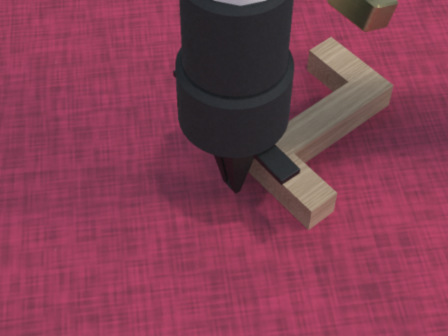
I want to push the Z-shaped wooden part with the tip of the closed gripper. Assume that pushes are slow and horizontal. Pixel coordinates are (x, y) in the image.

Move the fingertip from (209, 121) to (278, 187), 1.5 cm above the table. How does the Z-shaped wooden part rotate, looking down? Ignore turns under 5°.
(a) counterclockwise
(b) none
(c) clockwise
a
